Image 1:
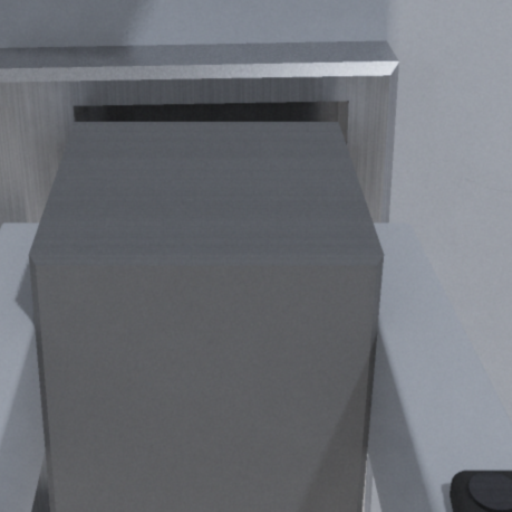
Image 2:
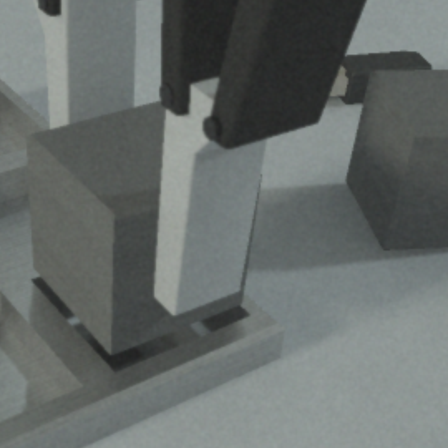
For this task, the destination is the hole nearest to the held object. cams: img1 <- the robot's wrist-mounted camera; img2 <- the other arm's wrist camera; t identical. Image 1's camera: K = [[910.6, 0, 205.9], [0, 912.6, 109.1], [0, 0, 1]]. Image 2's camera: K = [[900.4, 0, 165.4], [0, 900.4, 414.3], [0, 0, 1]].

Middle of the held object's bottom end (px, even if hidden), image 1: (206,234)
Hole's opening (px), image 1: (213,224)
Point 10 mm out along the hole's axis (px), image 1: (213,255)
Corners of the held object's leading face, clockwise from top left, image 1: (81,124), (331,124), (319,333), (92,333)
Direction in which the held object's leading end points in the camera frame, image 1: [0.00, -0.38, 0.93]
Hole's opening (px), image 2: (139,297)
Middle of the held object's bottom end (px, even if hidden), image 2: (136,288)
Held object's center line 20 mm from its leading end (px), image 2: (139,227)
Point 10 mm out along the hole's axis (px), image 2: (141,268)
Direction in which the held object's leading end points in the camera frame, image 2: [-0.06, 0.69, 0.72]
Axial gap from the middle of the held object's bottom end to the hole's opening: 2.5 mm
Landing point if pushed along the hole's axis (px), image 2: (136,295)
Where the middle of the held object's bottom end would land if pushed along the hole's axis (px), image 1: (206,227)
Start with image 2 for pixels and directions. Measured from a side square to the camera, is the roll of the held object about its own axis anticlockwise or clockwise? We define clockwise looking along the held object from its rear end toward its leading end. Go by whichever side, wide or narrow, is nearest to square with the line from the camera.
Anticlockwise
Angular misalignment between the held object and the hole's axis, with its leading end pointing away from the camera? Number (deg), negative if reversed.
0
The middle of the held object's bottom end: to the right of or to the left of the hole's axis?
Left
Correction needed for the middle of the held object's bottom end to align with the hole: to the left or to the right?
Right
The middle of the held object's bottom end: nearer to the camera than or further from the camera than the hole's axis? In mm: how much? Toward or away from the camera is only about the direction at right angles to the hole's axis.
0.7 mm further
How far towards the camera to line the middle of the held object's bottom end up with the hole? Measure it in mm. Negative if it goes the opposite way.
0.7
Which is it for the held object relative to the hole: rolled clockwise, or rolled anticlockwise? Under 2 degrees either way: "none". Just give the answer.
none
